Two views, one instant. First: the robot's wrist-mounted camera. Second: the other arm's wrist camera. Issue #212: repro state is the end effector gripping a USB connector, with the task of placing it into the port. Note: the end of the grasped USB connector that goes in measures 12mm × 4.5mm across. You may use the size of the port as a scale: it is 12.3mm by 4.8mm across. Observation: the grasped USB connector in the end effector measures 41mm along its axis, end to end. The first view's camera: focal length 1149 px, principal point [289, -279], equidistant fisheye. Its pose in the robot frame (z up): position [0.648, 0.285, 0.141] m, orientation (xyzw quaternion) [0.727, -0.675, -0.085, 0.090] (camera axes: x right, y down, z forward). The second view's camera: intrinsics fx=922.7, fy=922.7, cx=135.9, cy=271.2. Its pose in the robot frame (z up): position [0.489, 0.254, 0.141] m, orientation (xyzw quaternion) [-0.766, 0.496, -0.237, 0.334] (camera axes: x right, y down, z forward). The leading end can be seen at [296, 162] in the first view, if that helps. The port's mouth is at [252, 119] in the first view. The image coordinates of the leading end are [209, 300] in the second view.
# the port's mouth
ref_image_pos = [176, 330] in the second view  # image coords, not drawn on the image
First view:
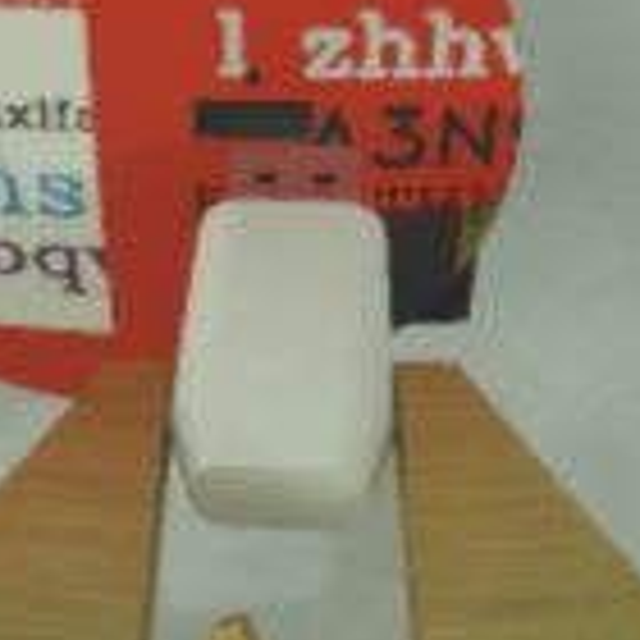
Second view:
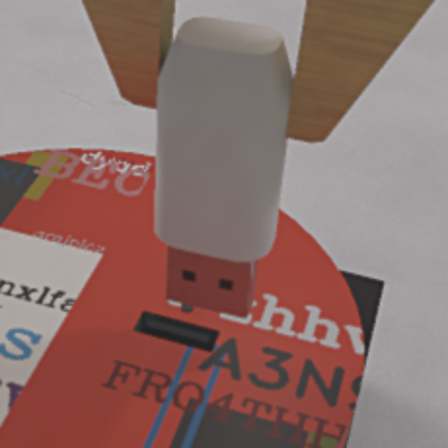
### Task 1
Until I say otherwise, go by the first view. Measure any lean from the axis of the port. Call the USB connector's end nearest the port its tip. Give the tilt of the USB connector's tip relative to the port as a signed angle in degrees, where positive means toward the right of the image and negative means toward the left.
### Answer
+1.8°

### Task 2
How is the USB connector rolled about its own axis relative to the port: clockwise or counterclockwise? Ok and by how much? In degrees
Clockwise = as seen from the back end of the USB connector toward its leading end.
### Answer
0.0°

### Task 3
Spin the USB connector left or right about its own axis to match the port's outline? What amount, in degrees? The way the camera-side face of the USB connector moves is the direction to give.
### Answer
0.0°
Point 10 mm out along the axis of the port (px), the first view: [249, 178]
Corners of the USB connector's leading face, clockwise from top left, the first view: [233, 141], [360, 145], [358, 182], [234, 179]
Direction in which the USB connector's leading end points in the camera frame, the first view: [0.03, -0.24, 0.97]
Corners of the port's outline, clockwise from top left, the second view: [143, 309], [220, 331], [211, 353], [132, 330]
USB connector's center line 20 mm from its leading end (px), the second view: [218, 185]
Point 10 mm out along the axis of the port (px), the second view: [180, 281]
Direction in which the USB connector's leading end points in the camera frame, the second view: [0.00, 0.76, 0.65]
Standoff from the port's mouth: 8 mm
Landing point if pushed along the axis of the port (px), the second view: [205, 337]
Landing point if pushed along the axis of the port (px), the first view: [296, 118]
